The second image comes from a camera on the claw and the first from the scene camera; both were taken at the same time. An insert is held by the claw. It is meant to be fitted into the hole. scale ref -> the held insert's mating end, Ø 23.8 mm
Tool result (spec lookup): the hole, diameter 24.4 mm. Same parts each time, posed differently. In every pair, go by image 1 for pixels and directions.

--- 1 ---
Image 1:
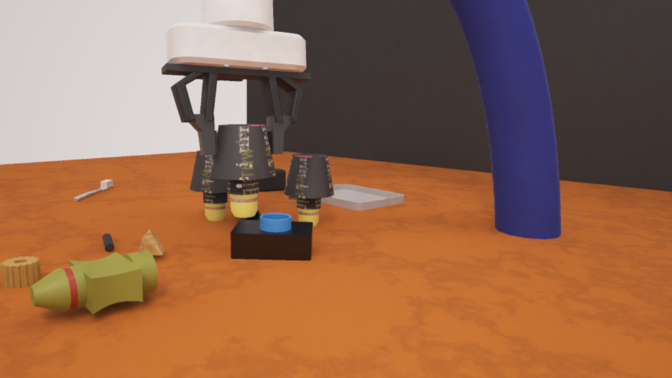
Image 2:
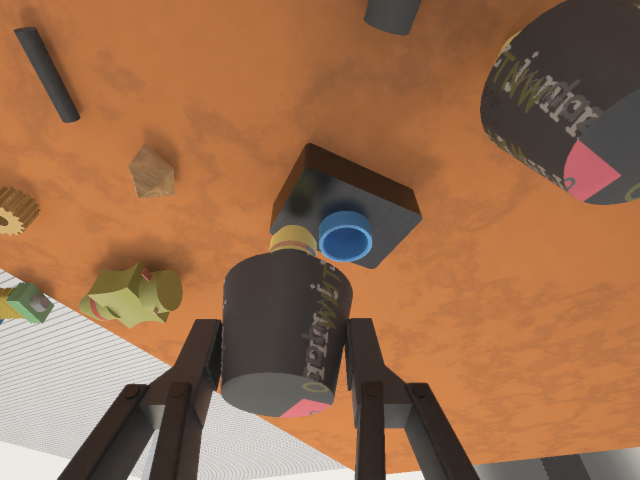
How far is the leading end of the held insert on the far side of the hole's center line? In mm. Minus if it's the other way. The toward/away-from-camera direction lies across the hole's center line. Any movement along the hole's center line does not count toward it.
-2.7
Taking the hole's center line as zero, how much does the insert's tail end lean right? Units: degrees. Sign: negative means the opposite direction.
-1.6
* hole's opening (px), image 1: (275, 216)
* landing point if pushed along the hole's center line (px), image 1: (244, 216)

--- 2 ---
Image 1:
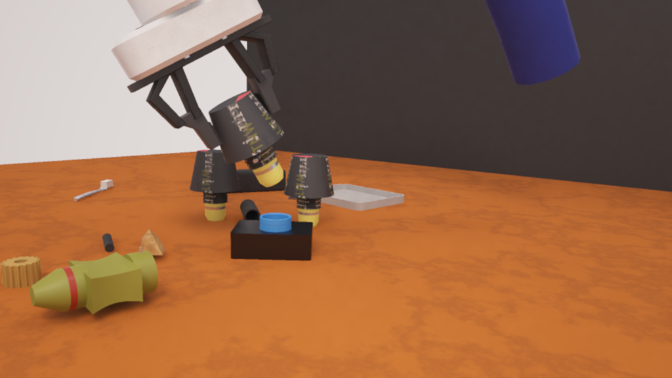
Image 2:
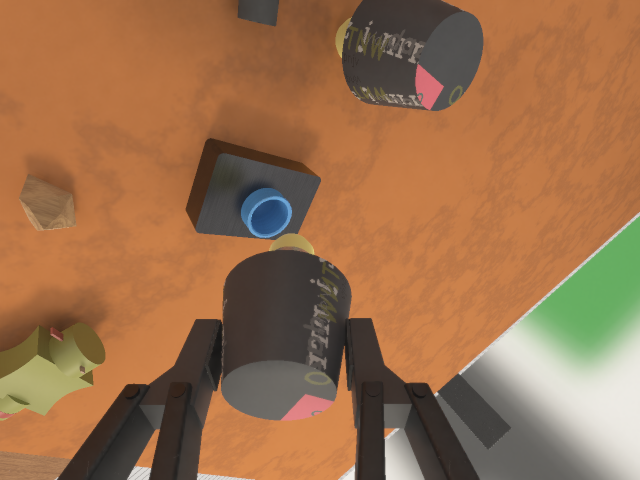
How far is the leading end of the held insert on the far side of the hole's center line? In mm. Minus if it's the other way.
0.4
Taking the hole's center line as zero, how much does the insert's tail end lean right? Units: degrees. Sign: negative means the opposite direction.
-28.1
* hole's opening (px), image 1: (275, 216)
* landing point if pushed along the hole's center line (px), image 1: (273, 216)

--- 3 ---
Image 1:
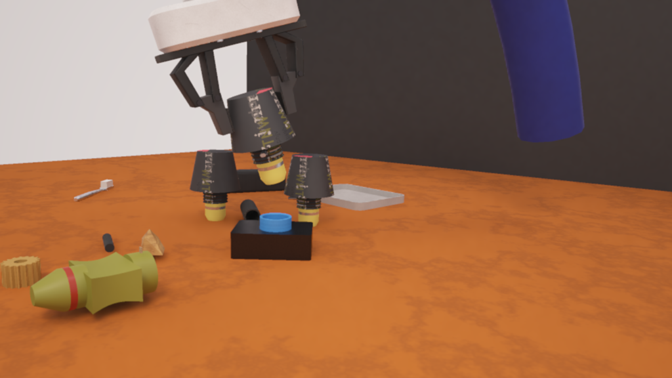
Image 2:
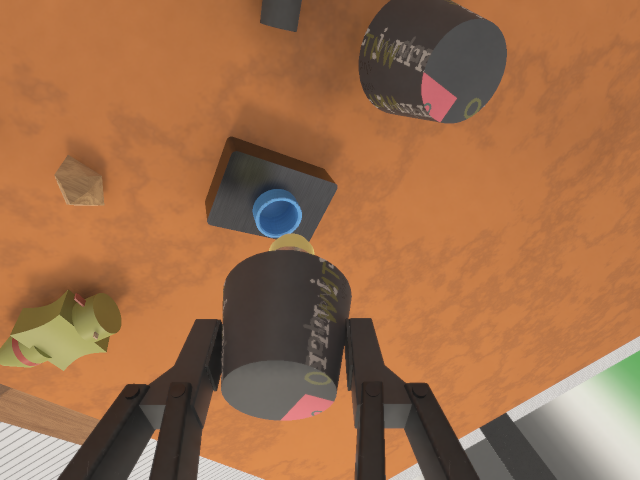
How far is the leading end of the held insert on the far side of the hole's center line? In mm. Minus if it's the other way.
2.1
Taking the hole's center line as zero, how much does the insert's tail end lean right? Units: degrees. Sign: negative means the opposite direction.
-16.2
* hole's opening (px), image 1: (275, 216)
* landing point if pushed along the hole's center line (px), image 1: (274, 215)

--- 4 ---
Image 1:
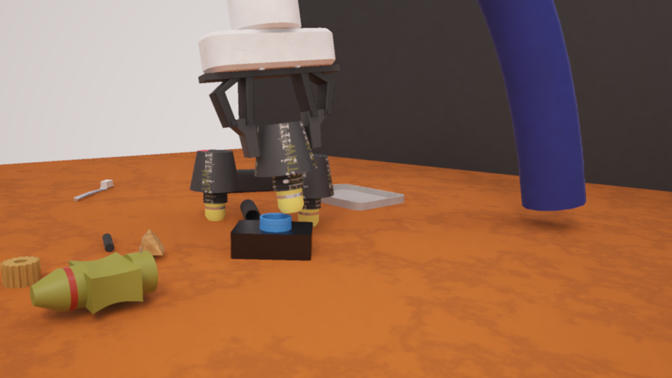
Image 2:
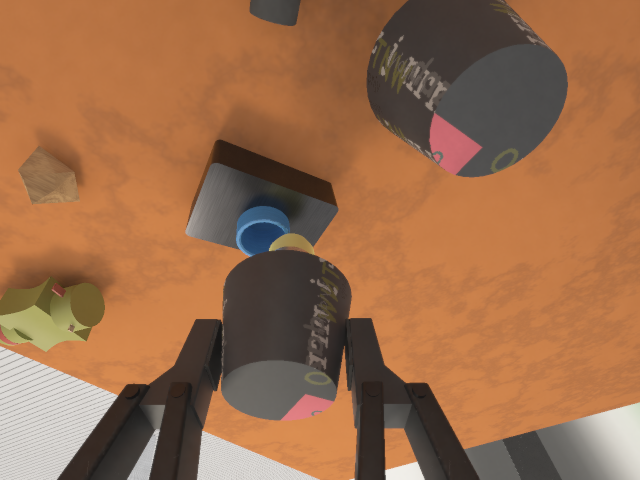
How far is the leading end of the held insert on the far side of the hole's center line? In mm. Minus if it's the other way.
3.6
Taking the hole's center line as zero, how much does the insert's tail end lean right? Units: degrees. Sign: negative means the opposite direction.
-8.8
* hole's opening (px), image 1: (275, 216)
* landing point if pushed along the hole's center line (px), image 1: (291, 215)

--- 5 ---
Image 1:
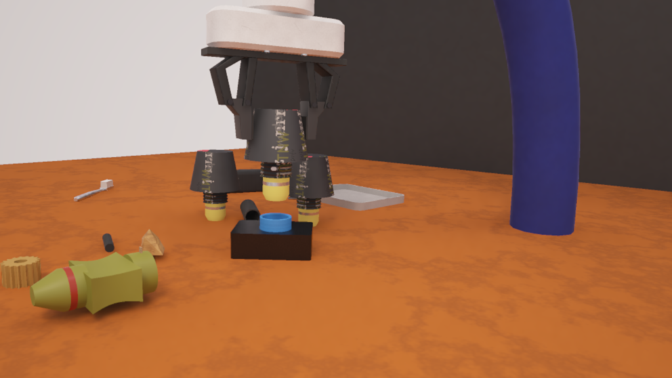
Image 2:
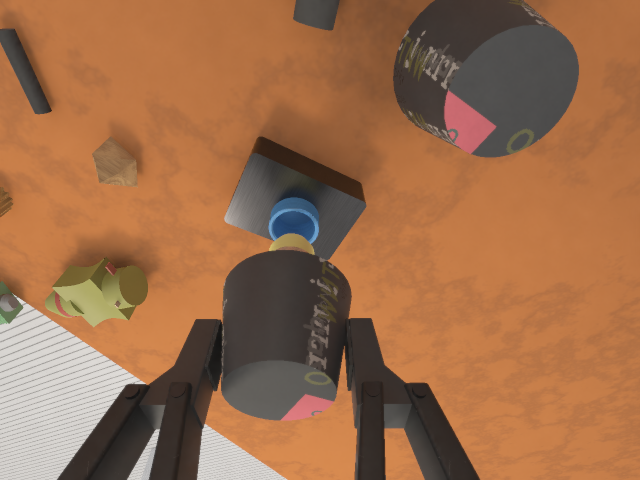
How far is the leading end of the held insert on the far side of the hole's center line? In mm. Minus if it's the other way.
0.0
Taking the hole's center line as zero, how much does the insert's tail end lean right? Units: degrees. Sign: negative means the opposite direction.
0.0
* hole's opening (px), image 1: (275, 216)
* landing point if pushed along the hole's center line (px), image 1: (275, 216)

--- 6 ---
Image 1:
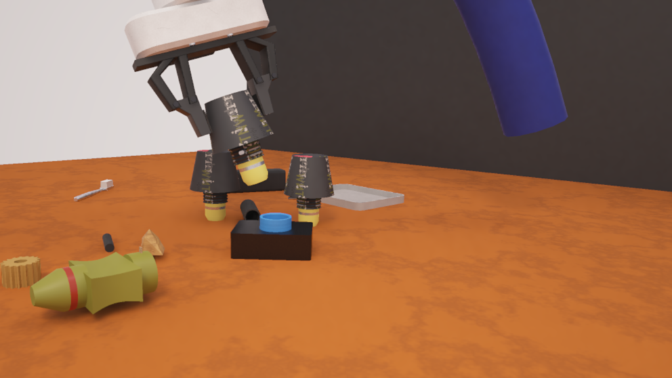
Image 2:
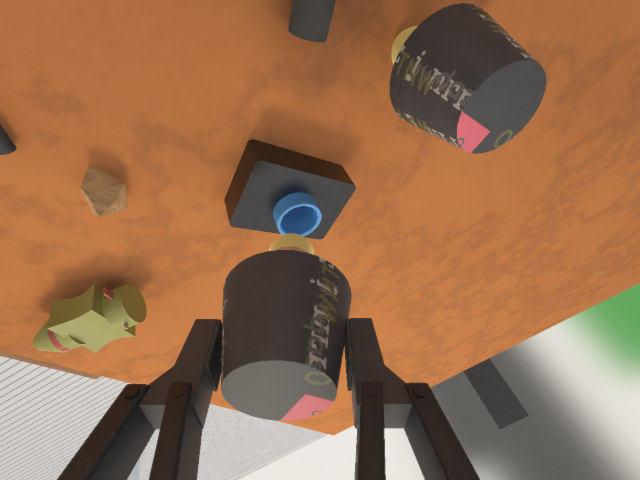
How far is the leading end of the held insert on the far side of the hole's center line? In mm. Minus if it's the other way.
7.5
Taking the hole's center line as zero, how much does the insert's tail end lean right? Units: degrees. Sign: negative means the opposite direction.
-20.4
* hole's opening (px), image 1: (275, 216)
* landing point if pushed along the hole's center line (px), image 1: (257, 214)
